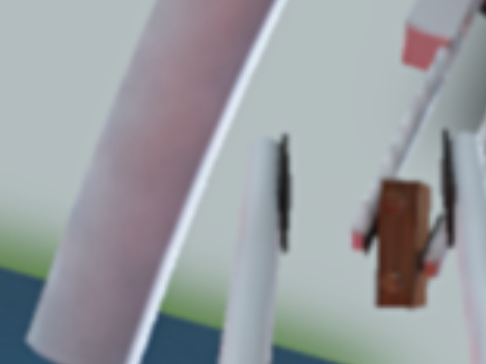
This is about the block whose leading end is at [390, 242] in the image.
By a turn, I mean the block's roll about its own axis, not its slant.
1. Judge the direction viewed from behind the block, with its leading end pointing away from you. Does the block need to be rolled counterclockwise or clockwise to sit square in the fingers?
Counterclockwise

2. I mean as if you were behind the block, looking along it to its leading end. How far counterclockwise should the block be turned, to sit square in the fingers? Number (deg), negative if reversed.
18

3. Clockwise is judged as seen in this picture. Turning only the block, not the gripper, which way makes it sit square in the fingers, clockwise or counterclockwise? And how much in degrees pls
Clockwise, 18 degrees
